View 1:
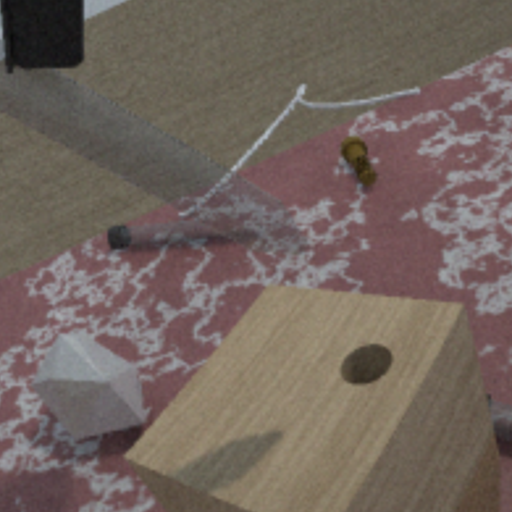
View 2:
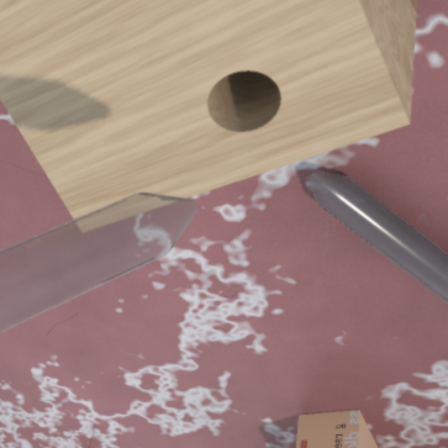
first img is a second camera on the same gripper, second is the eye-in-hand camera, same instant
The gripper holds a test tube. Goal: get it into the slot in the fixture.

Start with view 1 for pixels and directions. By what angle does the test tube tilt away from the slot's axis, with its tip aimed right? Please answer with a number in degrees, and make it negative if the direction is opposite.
31

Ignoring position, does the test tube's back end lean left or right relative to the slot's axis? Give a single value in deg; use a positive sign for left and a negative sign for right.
31

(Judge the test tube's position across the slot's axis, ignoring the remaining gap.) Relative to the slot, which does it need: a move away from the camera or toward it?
away
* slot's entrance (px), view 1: x=366, y=364
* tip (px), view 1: x=304, y=248
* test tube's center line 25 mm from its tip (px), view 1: x=203, y=189
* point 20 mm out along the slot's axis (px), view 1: x=340, y=301
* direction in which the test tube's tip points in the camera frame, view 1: [0.86, 0.47, 0.20]
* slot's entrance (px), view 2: x=243, y=102
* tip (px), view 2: x=190, y=206
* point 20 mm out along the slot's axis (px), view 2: x=226, y=153
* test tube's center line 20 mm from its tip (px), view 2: x=105, y=244
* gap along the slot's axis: 37.1 mm
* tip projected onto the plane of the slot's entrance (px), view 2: x=226, y=105
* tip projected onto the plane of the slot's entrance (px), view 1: x=357, y=372
